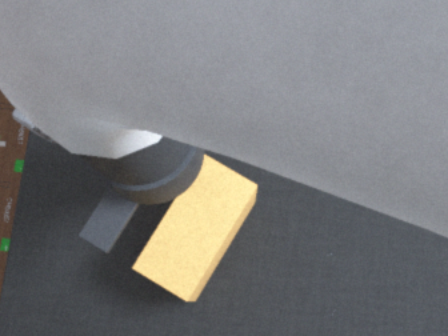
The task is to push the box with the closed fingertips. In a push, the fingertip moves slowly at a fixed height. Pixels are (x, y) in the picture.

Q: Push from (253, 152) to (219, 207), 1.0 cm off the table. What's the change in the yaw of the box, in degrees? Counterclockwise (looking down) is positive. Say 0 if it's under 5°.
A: 0
